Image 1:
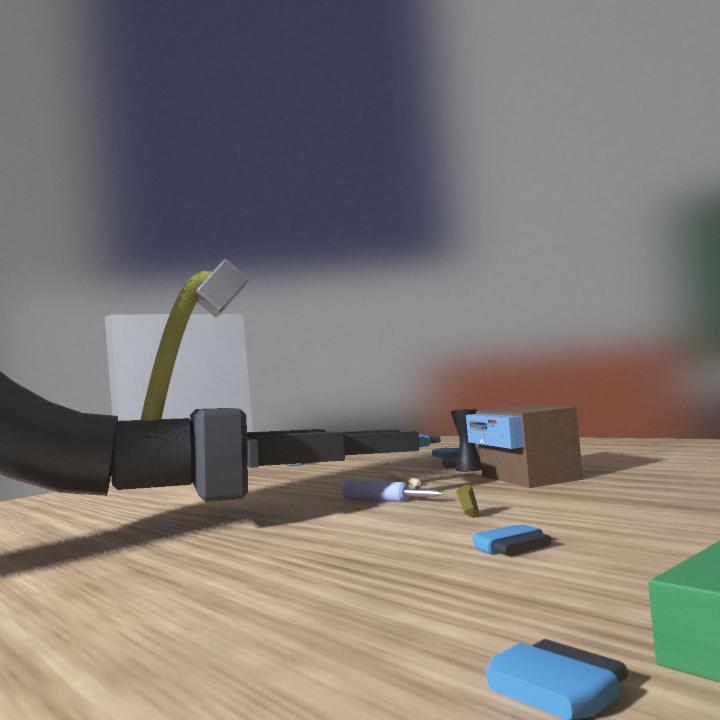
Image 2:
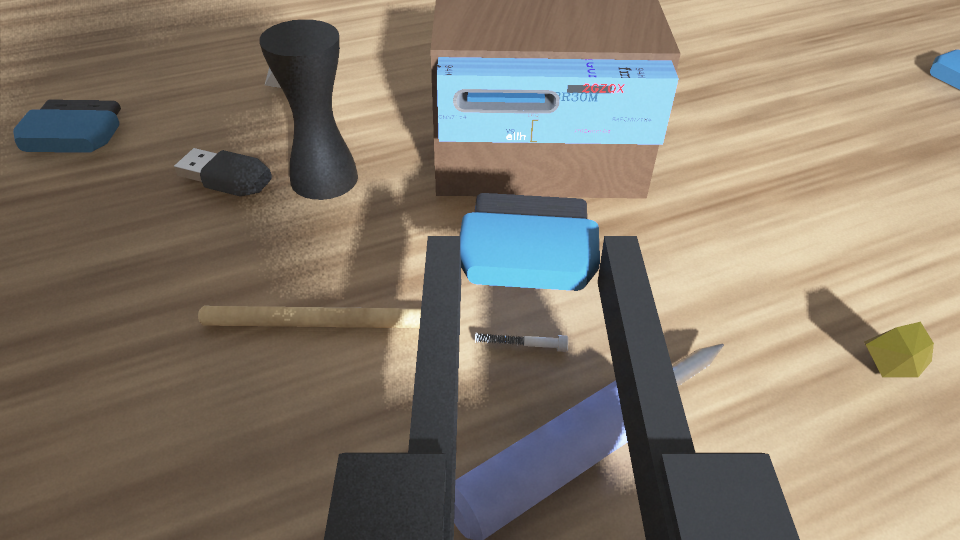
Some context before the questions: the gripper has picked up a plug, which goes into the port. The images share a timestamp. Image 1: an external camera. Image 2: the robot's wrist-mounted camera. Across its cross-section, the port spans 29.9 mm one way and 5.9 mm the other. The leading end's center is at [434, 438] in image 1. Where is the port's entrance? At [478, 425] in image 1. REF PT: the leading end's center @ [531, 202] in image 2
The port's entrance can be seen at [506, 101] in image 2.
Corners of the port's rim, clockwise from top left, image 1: [469, 421], [486, 423], [487, 430], [470, 428]
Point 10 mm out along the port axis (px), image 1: [467, 427]
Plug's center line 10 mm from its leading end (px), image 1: [422, 439]
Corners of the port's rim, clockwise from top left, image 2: [456, 91], [556, 93], [554, 110], [456, 109]
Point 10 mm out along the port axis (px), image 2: [507, 119]
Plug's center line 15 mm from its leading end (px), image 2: [528, 241]
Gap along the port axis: 41.7 mm
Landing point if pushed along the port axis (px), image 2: [524, 115]
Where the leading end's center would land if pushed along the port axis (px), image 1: [482, 432]

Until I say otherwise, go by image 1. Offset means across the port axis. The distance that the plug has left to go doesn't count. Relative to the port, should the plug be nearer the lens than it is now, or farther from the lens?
Farther

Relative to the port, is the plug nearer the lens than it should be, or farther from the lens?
Nearer

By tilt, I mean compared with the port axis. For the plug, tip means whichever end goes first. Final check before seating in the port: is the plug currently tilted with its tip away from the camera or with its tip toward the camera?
It is tilted with its tip 5° toward the camera.

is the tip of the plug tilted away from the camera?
no

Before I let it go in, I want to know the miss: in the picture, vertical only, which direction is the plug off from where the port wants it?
Down

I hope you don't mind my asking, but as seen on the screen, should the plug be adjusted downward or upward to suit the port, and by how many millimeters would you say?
Upward, 5.4 mm

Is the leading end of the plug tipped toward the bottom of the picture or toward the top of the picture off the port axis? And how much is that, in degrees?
0 deg

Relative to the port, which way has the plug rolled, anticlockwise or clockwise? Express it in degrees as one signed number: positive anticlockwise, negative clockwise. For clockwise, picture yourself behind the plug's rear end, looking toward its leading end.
1
